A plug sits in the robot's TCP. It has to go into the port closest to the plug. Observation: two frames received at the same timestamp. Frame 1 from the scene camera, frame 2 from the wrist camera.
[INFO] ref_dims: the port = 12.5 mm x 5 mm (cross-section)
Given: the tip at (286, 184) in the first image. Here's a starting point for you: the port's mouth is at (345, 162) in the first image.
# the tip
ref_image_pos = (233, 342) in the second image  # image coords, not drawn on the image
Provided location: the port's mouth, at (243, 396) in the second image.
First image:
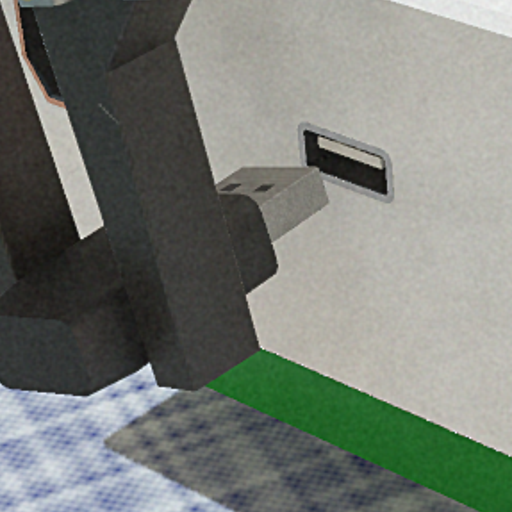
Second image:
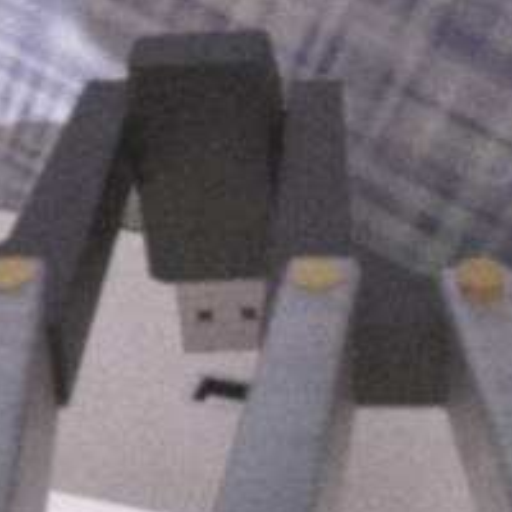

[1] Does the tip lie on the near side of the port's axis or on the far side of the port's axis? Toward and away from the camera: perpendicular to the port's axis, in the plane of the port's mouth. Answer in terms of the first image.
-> Near side
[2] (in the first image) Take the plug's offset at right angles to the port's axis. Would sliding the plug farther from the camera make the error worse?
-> No
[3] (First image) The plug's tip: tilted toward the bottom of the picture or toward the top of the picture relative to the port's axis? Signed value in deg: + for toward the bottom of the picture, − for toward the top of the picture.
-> -3
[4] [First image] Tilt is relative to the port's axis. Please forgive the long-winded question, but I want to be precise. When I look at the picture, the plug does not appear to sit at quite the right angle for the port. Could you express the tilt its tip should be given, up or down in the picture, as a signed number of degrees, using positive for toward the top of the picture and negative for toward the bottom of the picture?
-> -3°
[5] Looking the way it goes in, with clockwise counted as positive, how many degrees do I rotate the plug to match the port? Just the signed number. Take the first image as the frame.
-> +15
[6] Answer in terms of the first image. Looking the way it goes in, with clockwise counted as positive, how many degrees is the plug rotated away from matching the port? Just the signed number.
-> -15
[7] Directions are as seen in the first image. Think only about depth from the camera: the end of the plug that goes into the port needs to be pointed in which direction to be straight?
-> Toward the camera
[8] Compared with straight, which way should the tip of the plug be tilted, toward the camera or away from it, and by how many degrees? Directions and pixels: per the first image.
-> Toward the camera, 2°
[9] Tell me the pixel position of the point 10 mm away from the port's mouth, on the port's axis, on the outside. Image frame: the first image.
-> (285, 197)
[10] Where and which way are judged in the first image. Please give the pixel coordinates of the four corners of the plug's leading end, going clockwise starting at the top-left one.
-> (242, 165), (319, 165), (331, 203), (254, 201)
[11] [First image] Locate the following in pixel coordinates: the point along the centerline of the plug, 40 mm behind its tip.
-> (34, 353)
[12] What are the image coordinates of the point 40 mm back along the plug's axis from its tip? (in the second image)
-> (199, 49)
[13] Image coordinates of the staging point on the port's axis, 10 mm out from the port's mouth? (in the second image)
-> (239, 333)
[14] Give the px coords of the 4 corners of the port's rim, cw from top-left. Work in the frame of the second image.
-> (204, 375), (295, 392), (283, 417), (190, 400)
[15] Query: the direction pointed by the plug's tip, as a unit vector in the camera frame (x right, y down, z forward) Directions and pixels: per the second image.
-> [0.05, 0.90, 0.43]
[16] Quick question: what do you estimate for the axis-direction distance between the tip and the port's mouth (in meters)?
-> 0.0098 m
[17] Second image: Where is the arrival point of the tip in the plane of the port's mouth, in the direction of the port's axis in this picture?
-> (237, 404)
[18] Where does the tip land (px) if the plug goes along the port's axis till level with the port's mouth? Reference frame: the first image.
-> (345, 149)
